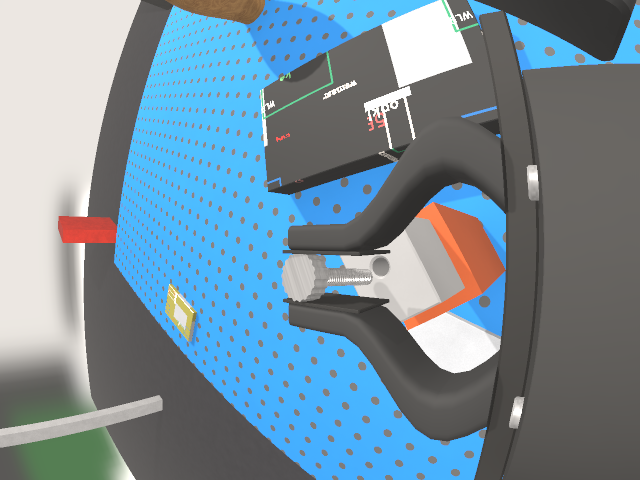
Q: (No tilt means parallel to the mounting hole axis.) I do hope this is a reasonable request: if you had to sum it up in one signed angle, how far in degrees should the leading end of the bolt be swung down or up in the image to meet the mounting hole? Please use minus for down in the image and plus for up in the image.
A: +6°
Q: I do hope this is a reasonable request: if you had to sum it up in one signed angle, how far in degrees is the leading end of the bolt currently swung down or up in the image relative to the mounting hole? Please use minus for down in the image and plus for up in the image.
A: -6°
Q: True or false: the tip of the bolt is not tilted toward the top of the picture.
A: True
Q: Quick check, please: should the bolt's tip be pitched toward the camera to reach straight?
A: No
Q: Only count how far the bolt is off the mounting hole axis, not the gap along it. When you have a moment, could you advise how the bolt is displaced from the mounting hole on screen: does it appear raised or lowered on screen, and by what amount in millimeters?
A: Lowered, 2.2 mm
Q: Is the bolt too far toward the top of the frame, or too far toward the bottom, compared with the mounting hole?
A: Too far toward the bottom
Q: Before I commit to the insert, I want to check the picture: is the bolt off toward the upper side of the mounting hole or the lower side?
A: It's off toward the lower side in the picture.
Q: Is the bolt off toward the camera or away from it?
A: away
